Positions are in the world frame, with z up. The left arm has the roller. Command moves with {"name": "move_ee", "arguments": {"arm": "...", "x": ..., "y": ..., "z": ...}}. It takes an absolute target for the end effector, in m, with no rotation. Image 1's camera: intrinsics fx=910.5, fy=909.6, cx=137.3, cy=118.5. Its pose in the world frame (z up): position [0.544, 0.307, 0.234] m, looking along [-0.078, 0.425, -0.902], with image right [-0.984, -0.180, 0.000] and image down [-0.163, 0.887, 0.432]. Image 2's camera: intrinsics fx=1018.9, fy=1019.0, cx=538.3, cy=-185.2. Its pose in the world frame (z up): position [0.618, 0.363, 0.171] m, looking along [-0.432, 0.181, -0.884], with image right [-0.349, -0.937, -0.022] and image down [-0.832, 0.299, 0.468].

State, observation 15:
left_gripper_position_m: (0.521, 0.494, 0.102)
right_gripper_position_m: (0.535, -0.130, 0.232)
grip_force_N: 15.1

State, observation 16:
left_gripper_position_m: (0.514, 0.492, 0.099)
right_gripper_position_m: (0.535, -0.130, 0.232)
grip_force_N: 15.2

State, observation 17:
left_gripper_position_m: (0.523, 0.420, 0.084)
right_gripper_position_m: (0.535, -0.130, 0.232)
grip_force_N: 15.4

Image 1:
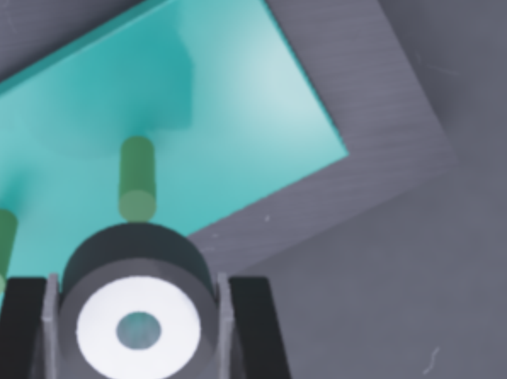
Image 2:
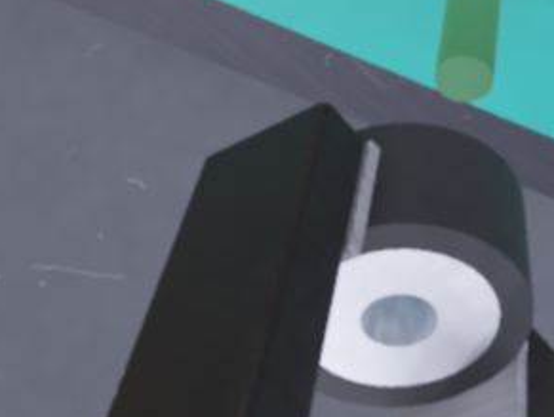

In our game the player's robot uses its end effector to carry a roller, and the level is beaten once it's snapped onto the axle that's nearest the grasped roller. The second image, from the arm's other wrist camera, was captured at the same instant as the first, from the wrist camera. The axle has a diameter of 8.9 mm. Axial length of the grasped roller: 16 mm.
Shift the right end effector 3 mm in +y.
{"name": "move_ee", "arguments": {"arm": "right", "x": 0.535, "y": -0.127, "z": 0.232}}
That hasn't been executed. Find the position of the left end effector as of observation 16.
(0.514, 0.492, 0.099)
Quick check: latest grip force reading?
15.4 N
